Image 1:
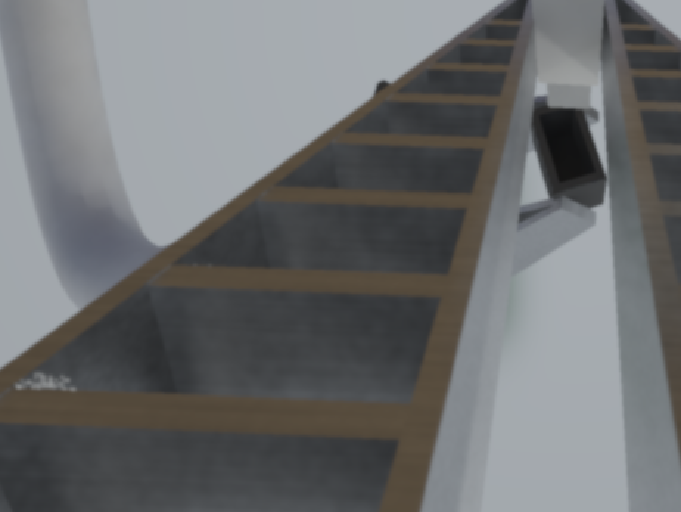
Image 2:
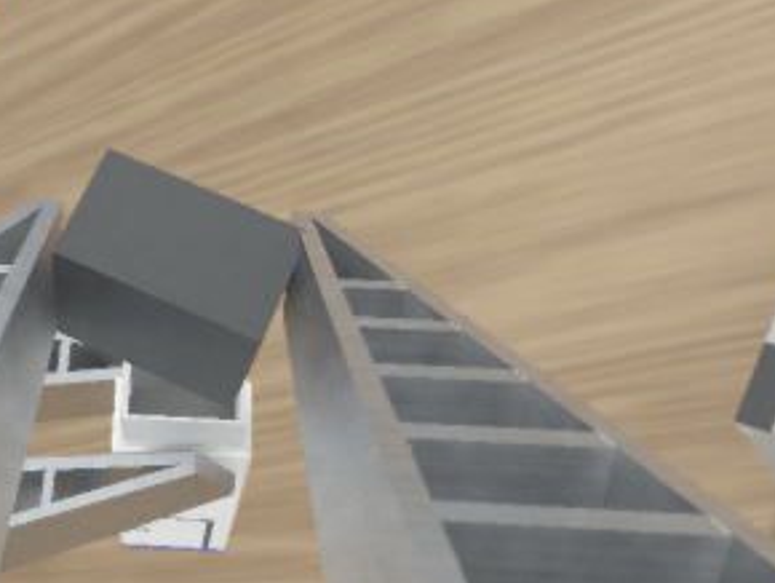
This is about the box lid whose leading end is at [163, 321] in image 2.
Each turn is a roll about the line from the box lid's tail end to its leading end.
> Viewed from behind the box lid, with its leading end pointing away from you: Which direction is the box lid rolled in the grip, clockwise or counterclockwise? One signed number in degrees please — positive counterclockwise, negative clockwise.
-21
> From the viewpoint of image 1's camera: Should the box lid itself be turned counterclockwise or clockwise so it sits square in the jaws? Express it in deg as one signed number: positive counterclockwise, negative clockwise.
-21
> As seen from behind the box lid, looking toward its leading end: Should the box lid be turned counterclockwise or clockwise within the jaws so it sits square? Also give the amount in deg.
Counterclockwise, 21°
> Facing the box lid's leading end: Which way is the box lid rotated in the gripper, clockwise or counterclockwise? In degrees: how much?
Counterclockwise, 21°
